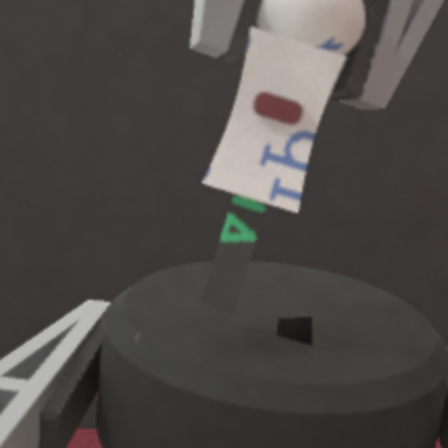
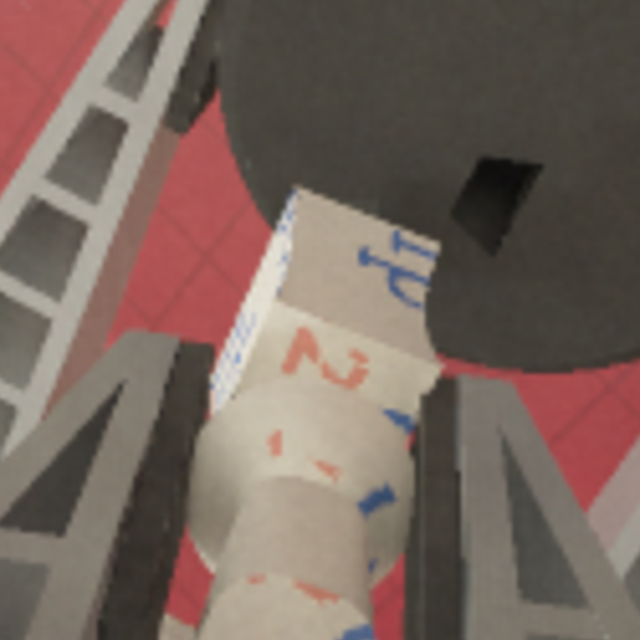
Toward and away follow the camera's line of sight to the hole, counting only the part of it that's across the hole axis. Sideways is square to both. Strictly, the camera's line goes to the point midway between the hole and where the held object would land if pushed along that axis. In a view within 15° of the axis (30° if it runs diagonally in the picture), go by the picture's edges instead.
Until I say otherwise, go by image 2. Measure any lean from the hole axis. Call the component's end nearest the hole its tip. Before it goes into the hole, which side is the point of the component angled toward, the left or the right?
It's angled toward the left.
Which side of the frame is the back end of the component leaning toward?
Right
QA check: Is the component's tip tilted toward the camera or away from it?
The tip is tilted 11.5° away from the camera.
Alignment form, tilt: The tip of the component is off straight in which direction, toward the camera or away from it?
The tip is off straight by 11.5° away from the camera.
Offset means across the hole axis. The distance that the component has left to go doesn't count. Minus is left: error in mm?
-9 mm
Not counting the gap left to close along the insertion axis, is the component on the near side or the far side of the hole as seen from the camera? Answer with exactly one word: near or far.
far
